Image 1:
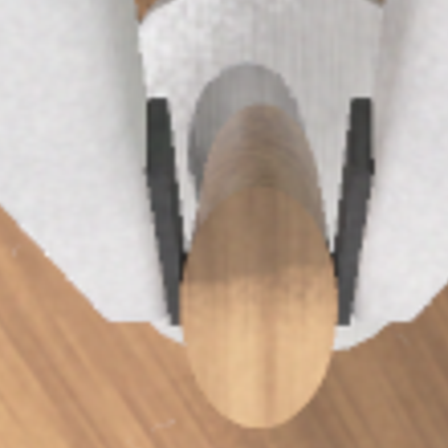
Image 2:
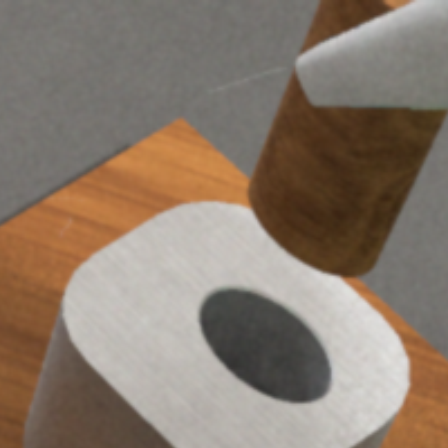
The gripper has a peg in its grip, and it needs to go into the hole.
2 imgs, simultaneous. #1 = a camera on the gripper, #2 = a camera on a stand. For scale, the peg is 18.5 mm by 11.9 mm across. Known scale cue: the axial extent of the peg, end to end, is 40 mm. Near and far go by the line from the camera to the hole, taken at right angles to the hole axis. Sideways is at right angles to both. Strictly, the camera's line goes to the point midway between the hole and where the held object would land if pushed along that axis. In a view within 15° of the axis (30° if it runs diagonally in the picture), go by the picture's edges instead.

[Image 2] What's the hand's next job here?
Move the peg 1 mm right and 2 mm to the far side. Then slide it straight in.

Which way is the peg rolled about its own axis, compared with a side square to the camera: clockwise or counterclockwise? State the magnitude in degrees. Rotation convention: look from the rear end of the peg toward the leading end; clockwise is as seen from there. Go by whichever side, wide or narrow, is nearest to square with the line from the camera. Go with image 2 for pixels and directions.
clockwise, 27°
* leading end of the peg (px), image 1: [261, 201]
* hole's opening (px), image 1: [247, 155]
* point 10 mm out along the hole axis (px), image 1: [246, 172]
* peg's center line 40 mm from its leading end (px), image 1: [259, 310]
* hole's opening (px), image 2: [266, 343]
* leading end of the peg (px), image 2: [312, 221]
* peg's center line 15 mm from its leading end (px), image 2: [349, 137]
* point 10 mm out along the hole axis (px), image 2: [286, 295]
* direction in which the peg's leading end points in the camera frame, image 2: [-0.07, 0.53, 0.85]
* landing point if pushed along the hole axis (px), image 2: [258, 350]
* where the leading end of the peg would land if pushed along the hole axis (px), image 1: [261, 153]
